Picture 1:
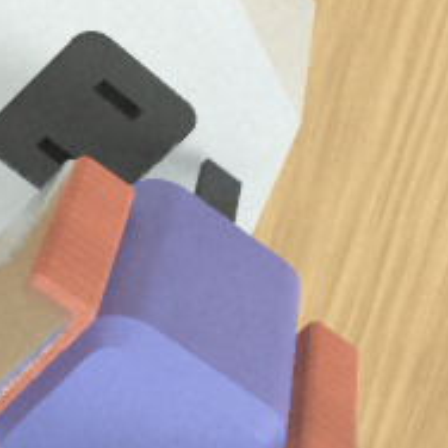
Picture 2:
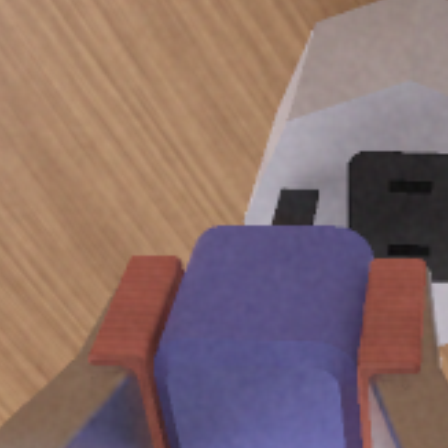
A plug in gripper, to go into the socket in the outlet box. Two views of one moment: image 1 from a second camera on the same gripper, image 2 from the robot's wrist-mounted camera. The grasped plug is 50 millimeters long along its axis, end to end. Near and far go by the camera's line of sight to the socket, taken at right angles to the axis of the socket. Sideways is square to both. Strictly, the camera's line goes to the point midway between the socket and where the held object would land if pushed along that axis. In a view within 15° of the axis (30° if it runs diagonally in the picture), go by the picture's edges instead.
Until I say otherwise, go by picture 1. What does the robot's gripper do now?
Turn the plug 3 degrees clockwise, as seen from its rear end. Move the plug 17.0 mm to the left and 6.1 mm toward the viewer. Then guide it straight in.
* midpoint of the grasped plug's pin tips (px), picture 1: (194, 199)
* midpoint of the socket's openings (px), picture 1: (89, 128)
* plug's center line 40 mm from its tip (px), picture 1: (148, 388)
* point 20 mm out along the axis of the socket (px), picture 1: (56, 206)
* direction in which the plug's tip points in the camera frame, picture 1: [0.00, -0.47, 0.88]
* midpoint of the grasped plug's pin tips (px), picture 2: (303, 223)
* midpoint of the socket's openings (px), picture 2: (409, 219)
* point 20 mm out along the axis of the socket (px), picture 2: (404, 290)
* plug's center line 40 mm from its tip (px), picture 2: (268, 378)
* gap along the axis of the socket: 0.2 mm
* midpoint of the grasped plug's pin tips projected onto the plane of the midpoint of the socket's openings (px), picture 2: (303, 223)
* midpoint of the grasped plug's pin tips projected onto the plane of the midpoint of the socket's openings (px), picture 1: (194, 199)
